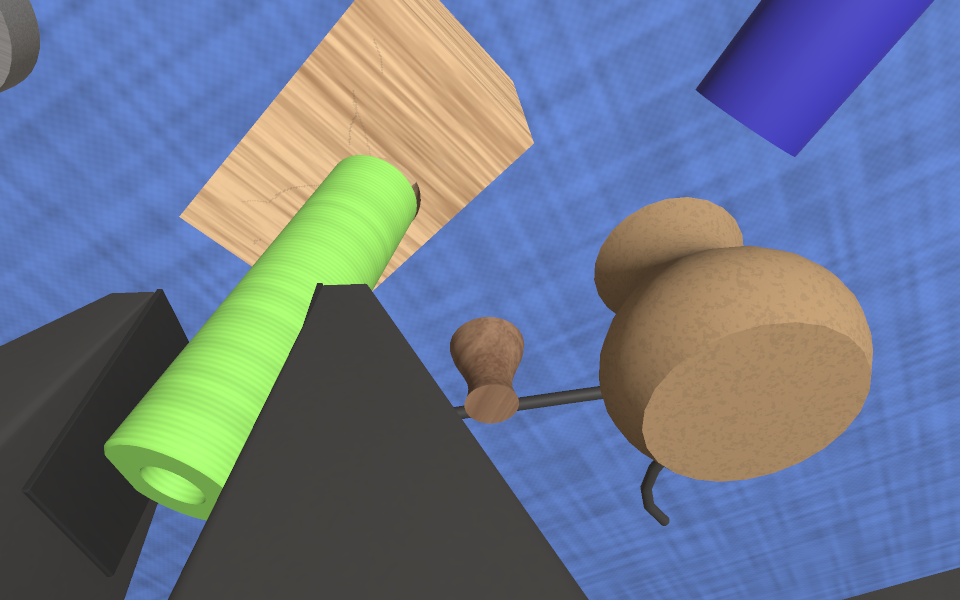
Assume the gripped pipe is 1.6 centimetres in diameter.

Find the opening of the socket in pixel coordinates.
x=378, y=197
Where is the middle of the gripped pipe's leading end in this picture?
x=373, y=196
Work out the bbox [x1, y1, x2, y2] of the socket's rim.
[335, 157, 420, 234]
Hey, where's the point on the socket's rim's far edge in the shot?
x=369, y=233
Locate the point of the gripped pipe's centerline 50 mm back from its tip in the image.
x=208, y=435
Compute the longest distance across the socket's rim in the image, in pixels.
87 px
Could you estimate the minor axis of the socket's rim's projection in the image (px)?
76 px
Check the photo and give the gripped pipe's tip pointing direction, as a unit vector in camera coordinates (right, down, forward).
[0.25, -0.67, 0.70]
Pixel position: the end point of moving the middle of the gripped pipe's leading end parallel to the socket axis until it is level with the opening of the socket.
x=378, y=177
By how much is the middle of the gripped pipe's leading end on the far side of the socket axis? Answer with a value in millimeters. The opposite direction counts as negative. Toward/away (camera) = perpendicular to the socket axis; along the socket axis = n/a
-4.0
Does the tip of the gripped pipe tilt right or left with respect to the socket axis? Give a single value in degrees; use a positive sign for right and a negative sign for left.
13
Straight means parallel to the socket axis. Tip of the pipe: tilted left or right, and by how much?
Right by 13°
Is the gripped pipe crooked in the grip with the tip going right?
Yes
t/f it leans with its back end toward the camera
false
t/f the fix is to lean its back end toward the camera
true
